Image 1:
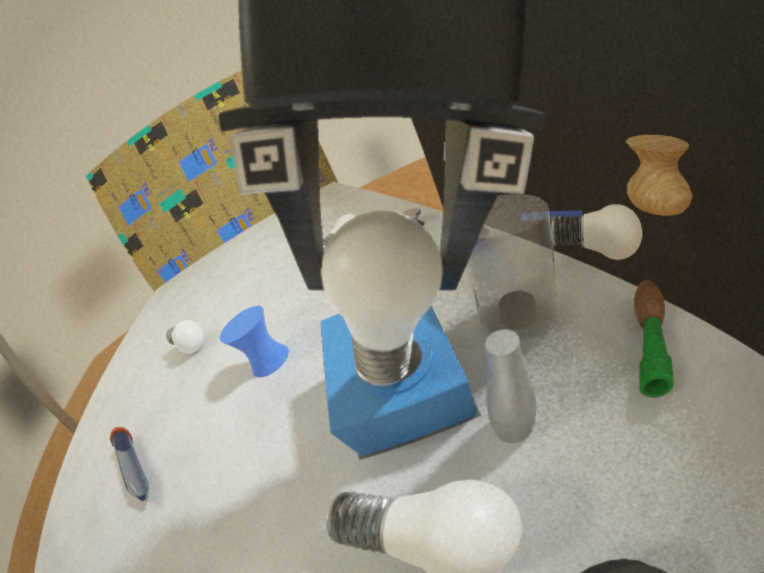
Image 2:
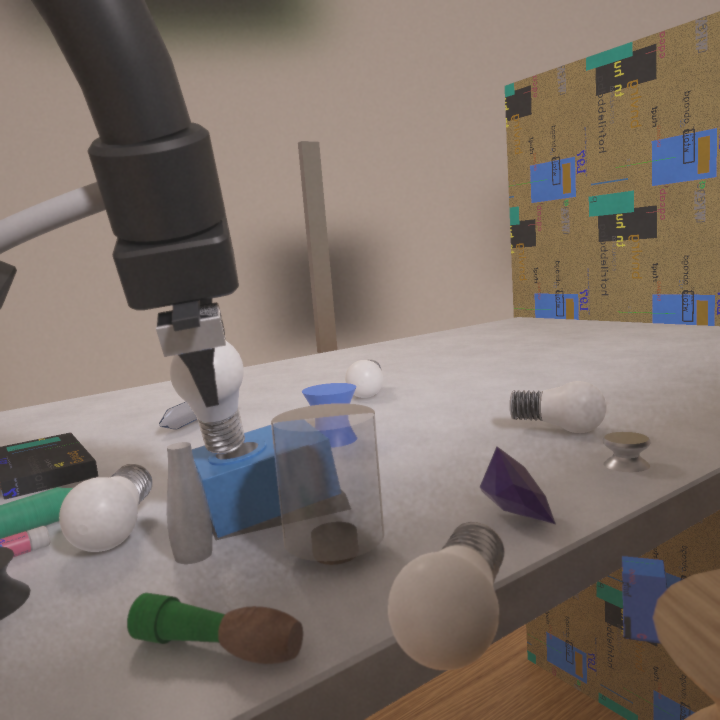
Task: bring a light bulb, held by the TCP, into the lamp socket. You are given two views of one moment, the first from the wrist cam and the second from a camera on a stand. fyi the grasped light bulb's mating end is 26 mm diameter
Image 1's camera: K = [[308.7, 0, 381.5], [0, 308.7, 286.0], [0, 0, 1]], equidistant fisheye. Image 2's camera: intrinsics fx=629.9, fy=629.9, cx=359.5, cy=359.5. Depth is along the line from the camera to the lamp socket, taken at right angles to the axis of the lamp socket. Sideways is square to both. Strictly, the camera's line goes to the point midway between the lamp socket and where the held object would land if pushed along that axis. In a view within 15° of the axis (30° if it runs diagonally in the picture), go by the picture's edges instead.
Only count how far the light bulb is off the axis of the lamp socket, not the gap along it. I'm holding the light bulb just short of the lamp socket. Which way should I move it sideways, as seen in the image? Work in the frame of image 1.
Right.

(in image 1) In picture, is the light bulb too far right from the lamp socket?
No

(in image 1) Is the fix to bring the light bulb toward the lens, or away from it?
Away from the lens, 3.6 mm.

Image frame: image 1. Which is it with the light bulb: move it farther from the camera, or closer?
Move it farther from the camera, 3.6 mm.

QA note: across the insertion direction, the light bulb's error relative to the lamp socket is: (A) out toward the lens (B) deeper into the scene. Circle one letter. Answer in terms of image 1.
A

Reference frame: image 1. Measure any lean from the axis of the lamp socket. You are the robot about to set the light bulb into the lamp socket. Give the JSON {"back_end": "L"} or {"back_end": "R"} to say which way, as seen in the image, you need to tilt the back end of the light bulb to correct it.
{"back_end": "L"}

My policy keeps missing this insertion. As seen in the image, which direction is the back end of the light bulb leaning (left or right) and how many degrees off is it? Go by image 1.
Right, 20 degrees
